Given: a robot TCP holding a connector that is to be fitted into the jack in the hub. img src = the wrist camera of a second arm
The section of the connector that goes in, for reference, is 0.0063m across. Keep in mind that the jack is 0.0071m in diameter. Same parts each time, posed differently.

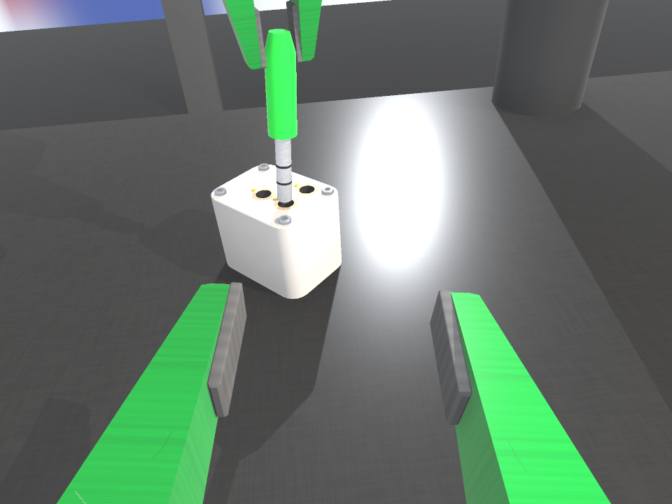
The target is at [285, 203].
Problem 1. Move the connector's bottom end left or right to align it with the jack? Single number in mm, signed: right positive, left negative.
0
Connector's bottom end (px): [284, 200]
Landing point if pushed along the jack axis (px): [285, 203]
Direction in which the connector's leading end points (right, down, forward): [-0.03, 0.81, 0.58]

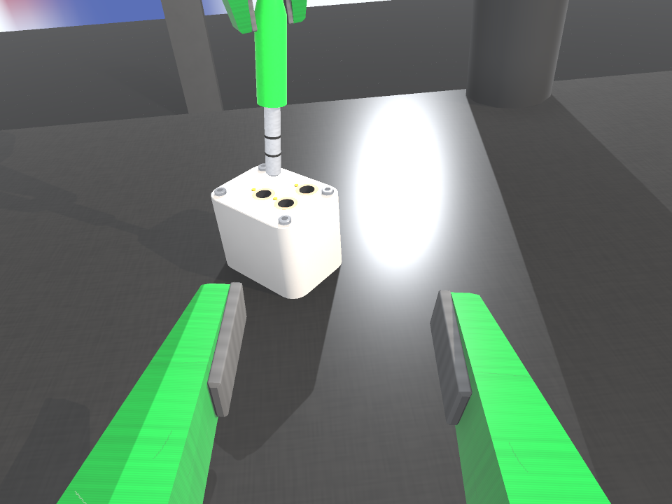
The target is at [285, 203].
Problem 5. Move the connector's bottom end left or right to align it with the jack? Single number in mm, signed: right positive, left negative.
+4
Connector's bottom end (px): [273, 174]
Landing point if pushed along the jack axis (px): [277, 201]
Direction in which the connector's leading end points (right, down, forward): [-0.05, 0.81, 0.58]

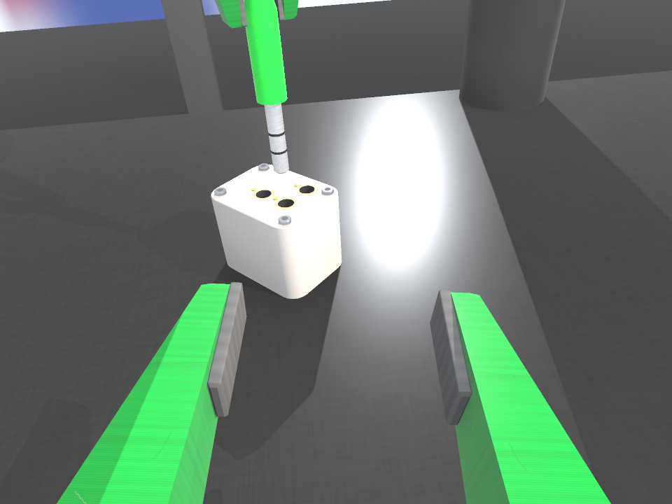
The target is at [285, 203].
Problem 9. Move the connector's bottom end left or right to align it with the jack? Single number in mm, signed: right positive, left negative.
0
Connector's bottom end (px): [281, 171]
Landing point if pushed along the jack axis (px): [285, 203]
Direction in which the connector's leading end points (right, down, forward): [0.06, 0.79, 0.61]

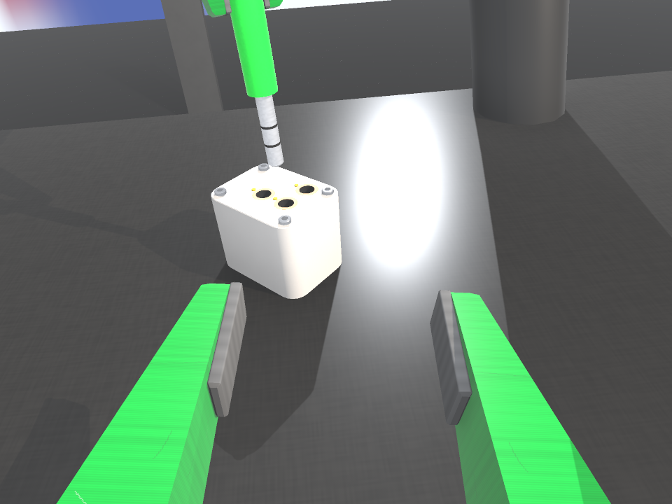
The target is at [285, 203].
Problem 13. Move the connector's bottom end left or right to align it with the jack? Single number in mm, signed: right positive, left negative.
+2
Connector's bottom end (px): [276, 164]
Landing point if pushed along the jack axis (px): [281, 204]
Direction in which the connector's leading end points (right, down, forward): [0.10, 0.77, 0.62]

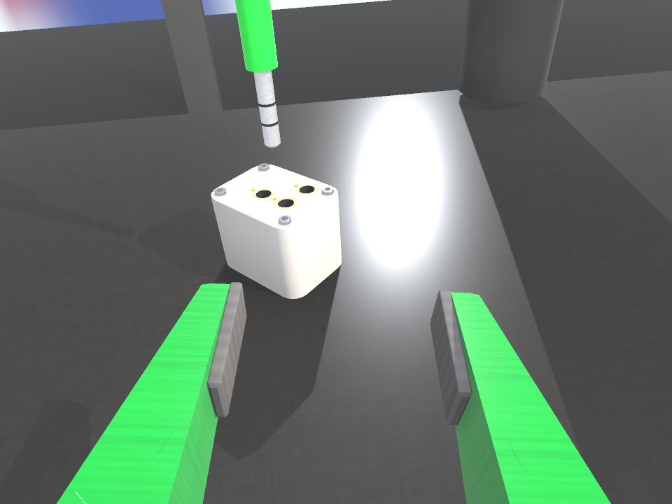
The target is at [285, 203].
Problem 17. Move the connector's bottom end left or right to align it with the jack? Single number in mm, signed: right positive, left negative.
+2
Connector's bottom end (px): [272, 145]
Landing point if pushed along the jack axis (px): [281, 205]
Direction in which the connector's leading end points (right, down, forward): [0.06, 0.79, 0.61]

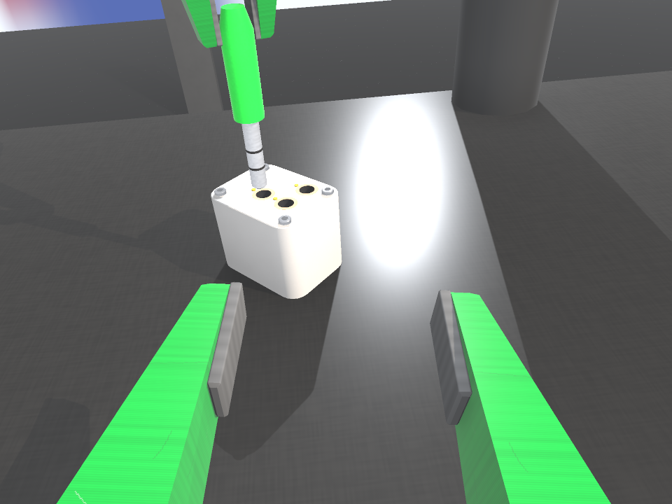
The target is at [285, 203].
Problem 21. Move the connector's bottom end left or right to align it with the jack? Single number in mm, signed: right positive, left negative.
+10
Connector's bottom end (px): [259, 186]
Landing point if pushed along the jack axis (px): [263, 210]
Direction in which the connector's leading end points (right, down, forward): [0.03, 0.76, 0.65]

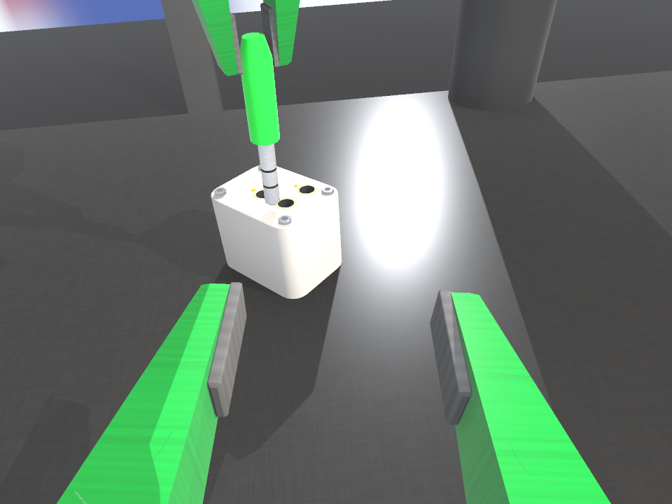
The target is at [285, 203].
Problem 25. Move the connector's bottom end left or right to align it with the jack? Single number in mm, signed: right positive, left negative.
+6
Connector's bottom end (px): [272, 202]
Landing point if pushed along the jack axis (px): [273, 207]
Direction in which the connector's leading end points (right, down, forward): [0.02, 0.75, 0.66]

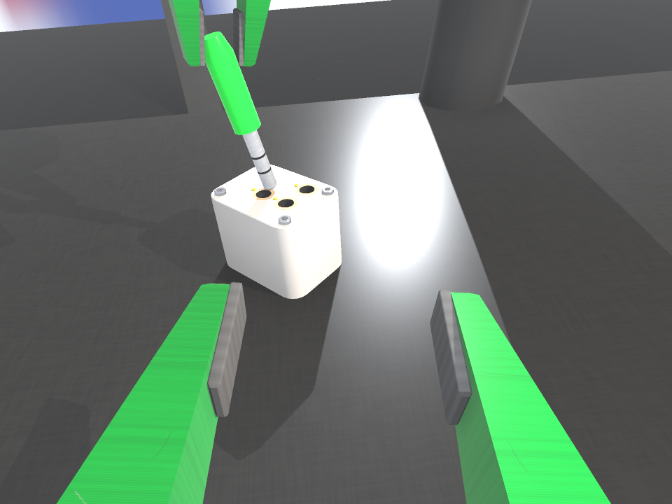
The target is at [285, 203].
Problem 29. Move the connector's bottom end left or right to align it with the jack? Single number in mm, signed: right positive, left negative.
+5
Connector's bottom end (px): [271, 186]
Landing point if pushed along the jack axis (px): [271, 188]
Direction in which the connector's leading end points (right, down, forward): [0.24, 0.73, 0.64]
